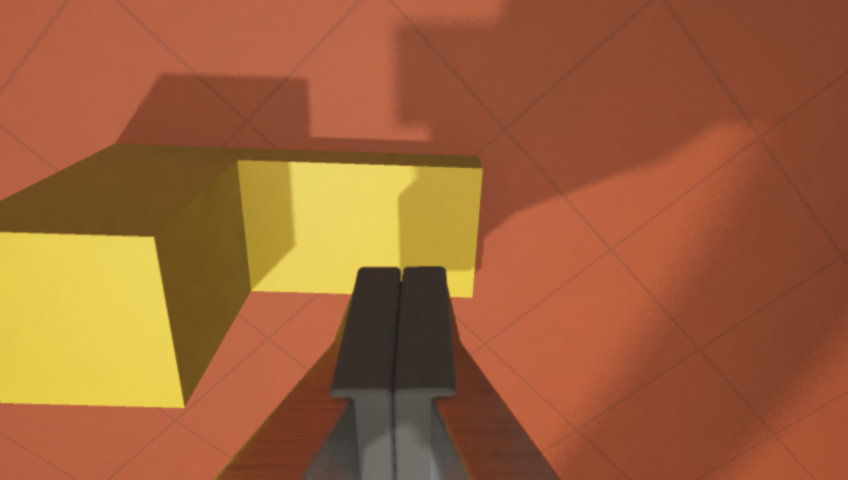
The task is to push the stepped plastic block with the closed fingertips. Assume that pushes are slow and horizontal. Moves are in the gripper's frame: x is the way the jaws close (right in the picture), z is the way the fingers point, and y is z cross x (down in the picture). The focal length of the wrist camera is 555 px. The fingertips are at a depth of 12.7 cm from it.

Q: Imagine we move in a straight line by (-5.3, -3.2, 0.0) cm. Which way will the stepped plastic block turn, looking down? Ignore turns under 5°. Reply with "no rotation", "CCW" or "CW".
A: CCW

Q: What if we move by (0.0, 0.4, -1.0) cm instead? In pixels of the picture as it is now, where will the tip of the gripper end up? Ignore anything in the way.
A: (401, 348)

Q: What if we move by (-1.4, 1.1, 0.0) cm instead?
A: (344, 351)

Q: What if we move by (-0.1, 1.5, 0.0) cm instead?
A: (399, 364)

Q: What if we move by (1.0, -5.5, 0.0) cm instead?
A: (448, 55)

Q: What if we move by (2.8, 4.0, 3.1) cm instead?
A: (500, 365)

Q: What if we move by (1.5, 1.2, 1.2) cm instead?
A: (461, 322)
